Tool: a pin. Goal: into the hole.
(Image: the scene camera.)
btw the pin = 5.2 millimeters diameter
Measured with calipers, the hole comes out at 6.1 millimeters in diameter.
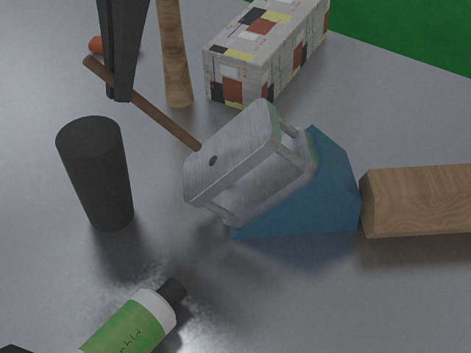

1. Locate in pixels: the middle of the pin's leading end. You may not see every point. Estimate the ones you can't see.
[198, 148]
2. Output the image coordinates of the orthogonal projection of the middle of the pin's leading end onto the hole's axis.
[199, 152]
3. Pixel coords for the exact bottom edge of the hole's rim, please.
[209, 165]
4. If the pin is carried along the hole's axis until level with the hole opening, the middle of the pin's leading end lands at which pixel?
[211, 156]
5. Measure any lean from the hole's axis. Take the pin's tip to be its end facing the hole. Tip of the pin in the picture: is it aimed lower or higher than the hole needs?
lower
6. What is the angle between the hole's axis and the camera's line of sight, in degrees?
60 deg
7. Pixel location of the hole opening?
[212, 160]
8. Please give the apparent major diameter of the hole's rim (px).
12 px
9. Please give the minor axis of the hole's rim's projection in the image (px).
6 px
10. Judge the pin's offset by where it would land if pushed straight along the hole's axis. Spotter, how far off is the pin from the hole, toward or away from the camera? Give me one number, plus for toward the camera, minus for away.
-3 mm
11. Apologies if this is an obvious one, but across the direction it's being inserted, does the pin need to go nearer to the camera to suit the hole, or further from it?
nearer
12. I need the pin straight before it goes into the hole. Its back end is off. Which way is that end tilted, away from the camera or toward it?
Toward the camera.
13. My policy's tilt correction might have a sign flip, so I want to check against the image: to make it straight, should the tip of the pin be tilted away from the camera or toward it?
The tip should be tilted toward the camera.
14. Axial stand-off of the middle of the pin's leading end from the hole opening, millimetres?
9 mm
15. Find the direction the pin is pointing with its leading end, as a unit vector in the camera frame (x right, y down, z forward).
[0.64, 0.51, 0.57]
